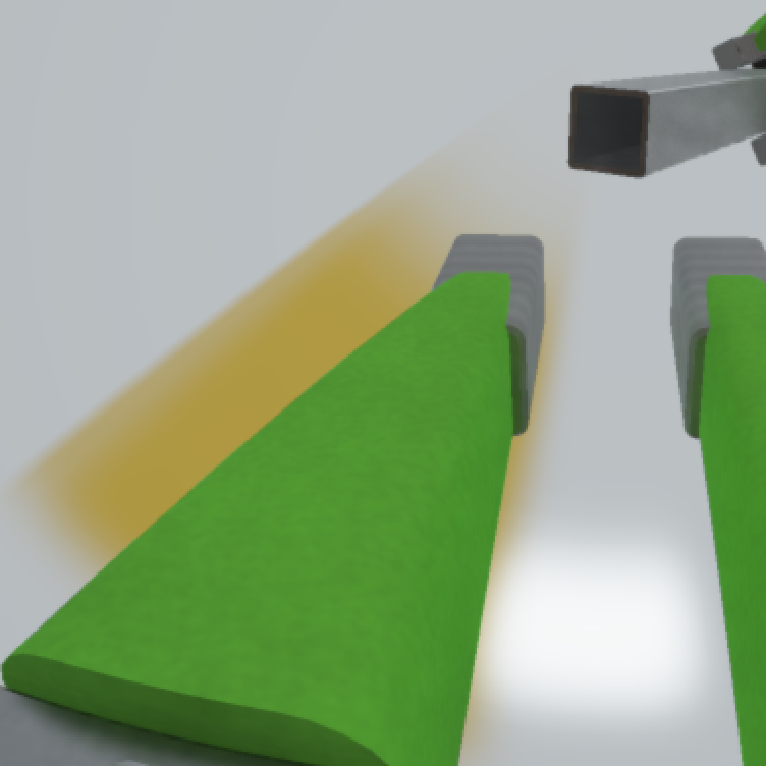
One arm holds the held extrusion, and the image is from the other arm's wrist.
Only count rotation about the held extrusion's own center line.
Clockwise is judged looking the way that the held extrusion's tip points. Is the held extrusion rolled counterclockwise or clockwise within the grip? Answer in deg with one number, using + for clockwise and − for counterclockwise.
-27
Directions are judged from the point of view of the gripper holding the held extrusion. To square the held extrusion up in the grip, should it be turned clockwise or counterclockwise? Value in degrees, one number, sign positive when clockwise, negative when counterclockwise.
27
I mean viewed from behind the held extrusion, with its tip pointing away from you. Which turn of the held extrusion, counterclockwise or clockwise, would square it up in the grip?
clockwise
